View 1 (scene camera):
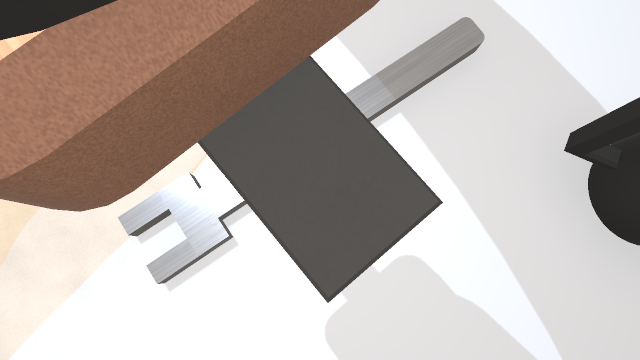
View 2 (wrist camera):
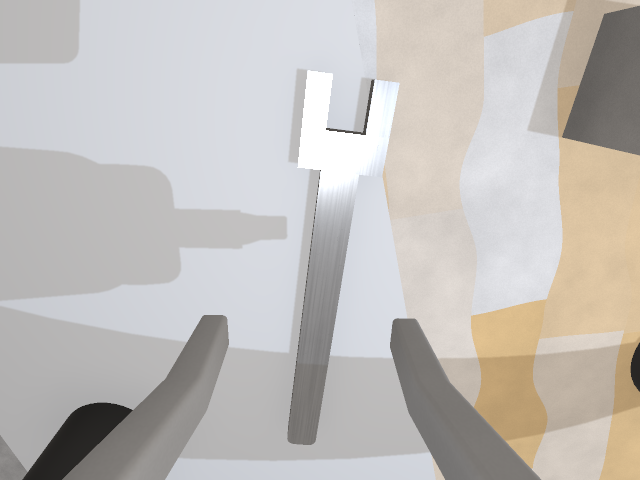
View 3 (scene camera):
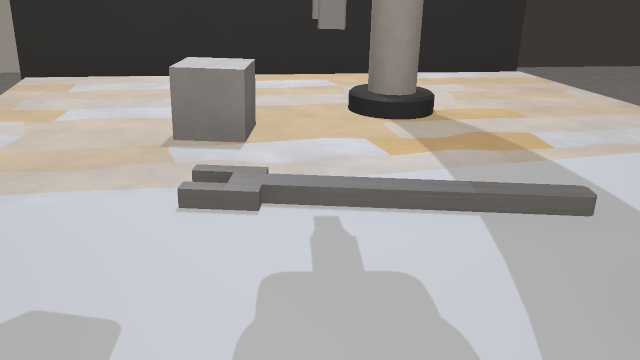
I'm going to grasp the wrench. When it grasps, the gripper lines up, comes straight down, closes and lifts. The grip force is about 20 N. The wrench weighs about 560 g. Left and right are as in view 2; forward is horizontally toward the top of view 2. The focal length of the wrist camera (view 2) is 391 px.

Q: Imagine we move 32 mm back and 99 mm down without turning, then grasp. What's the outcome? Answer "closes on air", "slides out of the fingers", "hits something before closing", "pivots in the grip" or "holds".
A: holds

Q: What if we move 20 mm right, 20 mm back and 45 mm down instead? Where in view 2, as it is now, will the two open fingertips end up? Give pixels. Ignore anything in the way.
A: (294, 308) and (413, 311)

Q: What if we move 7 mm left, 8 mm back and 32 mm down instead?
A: (229, 302) and (360, 305)

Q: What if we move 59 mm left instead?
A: (54, 332) and (219, 335)

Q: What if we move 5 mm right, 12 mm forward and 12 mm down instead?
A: (246, 283) and (401, 286)

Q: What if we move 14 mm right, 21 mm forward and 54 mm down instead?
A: (278, 221) and (402, 224)

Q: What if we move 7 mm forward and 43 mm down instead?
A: (247, 259) and (374, 262)

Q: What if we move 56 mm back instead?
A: (240, 449) and (381, 451)

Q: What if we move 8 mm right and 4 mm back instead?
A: (252, 341) and (413, 343)
